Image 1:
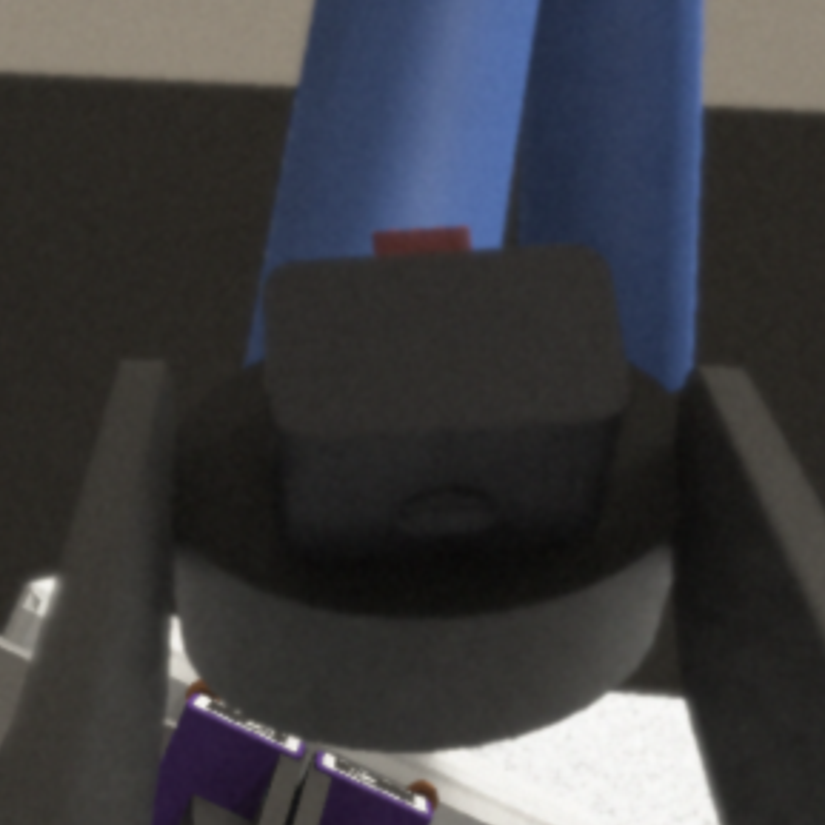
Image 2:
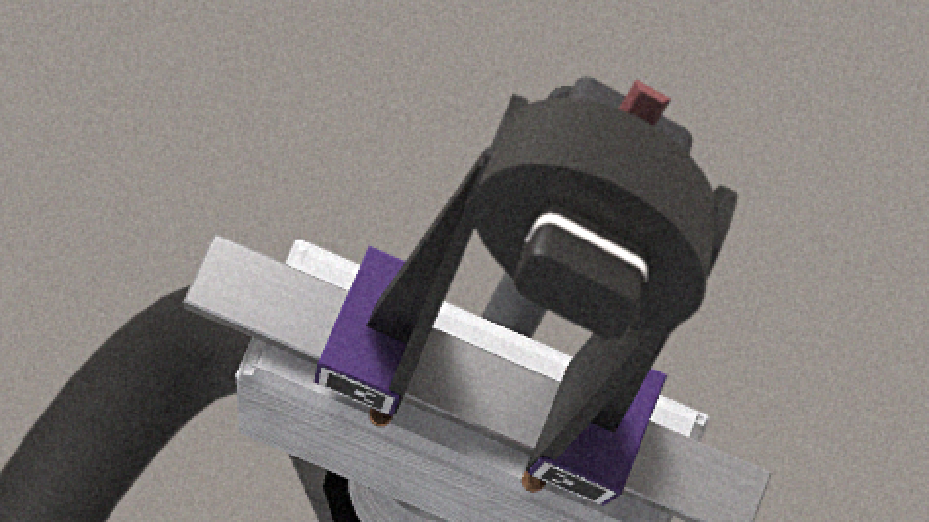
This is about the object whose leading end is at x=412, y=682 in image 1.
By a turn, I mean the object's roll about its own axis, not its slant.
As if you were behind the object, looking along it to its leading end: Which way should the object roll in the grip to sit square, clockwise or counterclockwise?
clockwise
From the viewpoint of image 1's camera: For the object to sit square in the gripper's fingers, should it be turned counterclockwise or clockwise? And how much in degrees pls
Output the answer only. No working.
5 degrees clockwise
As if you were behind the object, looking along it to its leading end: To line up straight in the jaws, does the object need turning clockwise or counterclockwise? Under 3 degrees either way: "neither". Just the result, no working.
clockwise
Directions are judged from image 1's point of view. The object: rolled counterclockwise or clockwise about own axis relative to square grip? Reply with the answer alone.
counterclockwise
